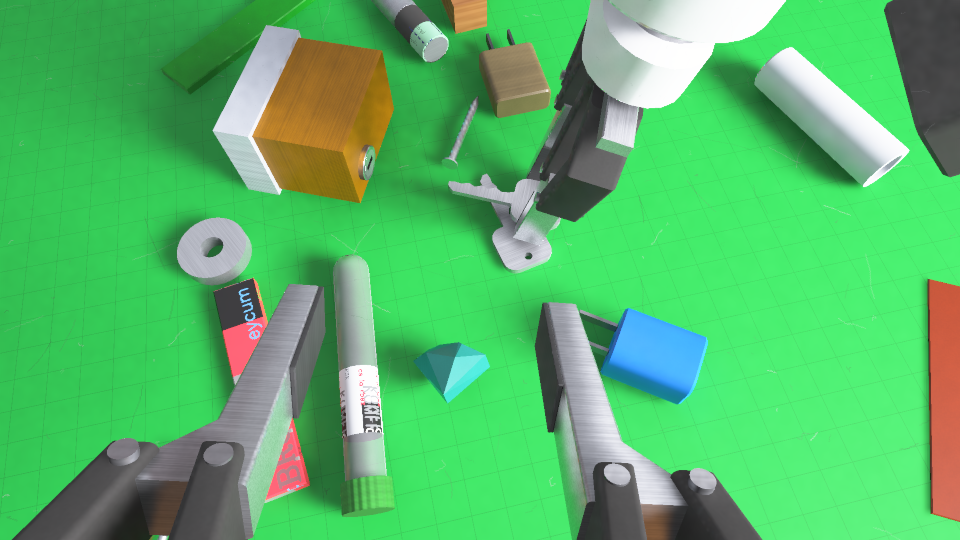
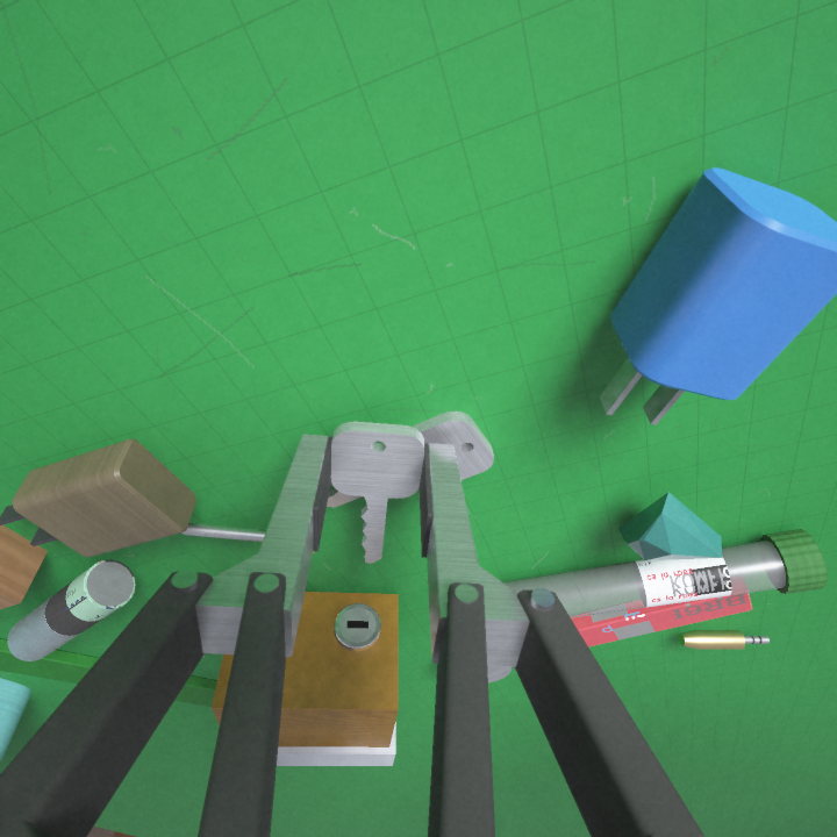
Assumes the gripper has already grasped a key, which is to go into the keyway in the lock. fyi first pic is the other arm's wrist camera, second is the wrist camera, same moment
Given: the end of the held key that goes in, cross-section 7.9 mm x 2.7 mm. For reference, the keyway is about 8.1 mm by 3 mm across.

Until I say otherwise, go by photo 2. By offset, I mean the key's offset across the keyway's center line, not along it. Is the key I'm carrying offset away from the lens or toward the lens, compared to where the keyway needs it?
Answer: It's offset away from the lens.
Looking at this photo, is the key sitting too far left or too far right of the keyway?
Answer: It's sitting too far right.
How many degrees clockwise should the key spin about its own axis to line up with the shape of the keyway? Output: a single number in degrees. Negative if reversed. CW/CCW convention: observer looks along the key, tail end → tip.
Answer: -2
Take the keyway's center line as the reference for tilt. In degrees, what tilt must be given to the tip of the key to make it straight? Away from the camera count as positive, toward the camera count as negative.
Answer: +4°
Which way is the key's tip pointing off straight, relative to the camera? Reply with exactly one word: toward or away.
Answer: toward
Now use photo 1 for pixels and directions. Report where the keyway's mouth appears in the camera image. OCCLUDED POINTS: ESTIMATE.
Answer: (369, 163)
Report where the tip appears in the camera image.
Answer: (448, 184)
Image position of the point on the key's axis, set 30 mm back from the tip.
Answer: (506, 197)
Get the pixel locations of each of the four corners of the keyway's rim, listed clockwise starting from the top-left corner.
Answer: (371, 155), (372, 158), (368, 171), (367, 167)
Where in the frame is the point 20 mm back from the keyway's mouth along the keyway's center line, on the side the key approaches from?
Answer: (407, 169)
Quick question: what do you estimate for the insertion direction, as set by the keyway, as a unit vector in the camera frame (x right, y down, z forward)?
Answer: [-0.98, -0.19, 0.11]
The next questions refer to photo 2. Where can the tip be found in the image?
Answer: (369, 559)
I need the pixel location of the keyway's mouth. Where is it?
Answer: (357, 624)
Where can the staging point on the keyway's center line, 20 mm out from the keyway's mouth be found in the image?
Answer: (359, 599)
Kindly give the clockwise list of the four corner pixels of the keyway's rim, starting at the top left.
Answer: (347, 620), (368, 621), (368, 628), (346, 628)
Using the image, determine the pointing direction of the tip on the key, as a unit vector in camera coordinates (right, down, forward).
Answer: [-0.10, 0.76, 0.64]
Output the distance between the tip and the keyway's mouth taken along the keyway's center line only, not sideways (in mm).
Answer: 41.8 mm
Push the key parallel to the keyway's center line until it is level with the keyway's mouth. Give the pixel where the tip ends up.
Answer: (364, 617)
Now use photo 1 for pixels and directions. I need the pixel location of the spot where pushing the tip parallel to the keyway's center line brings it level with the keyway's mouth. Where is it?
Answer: (369, 170)
